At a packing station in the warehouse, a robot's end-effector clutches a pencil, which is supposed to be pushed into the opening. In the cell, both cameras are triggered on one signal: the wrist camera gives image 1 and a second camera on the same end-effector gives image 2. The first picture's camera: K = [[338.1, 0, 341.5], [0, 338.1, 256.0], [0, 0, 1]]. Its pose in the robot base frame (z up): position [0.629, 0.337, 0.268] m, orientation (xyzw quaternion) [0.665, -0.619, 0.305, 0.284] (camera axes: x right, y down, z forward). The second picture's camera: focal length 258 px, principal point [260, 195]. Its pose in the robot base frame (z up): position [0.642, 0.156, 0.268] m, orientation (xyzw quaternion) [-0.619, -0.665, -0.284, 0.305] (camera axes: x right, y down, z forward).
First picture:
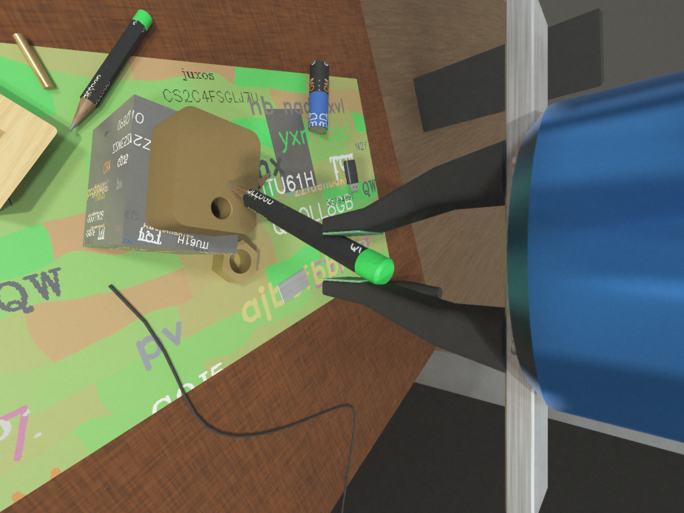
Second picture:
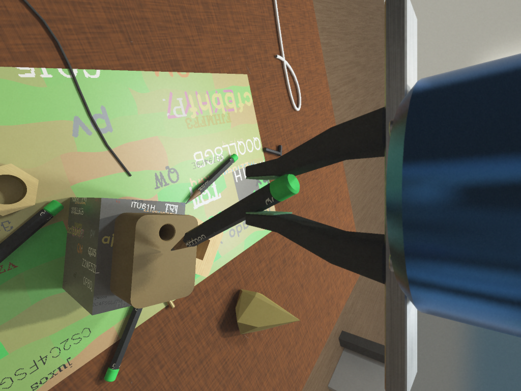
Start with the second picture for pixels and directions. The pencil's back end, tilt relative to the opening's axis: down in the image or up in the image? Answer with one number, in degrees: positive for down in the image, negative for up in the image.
-22

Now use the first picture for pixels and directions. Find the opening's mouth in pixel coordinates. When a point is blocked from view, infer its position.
[222, 208]

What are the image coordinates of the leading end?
[227, 185]

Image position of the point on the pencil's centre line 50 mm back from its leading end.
[286, 218]

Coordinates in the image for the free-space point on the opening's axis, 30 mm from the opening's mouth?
[256, 202]

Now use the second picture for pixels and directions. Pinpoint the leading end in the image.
[171, 250]

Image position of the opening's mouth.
[167, 232]

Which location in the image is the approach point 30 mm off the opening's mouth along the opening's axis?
[193, 237]

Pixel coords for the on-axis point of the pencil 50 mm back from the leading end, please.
[217, 224]

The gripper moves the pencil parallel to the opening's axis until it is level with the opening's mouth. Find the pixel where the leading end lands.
[167, 249]

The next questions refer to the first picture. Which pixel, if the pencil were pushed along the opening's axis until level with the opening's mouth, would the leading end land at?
[222, 186]

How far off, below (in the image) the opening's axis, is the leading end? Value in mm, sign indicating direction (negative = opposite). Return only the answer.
-10

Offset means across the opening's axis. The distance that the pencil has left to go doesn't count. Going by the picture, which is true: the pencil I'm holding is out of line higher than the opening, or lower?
higher
